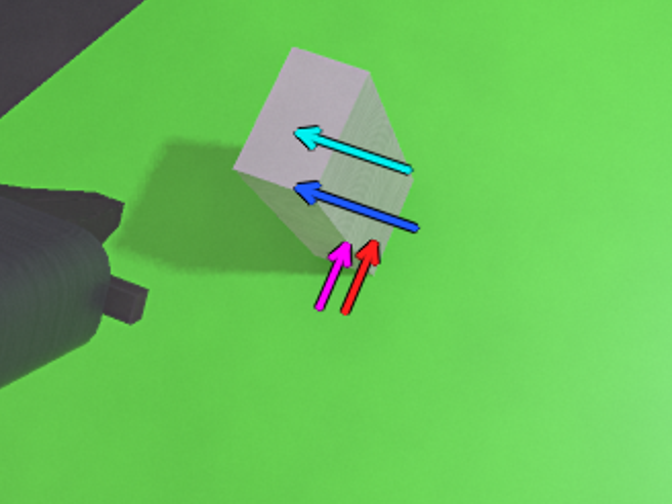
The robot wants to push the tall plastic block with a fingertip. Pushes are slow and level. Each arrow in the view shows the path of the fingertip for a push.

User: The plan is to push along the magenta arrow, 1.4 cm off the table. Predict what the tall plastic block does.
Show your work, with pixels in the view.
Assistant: The push goes from (319, 307) to (346, 245).
In the view, it goes mostly up.
The center of mass is at (338, 175). Projected to the push's height, it's at (359, 208).
The push's line passes through the center of mass.
Pushing up, through the center of mass, slides it with almost no turn.
Answer: It slides along with almost no turn.
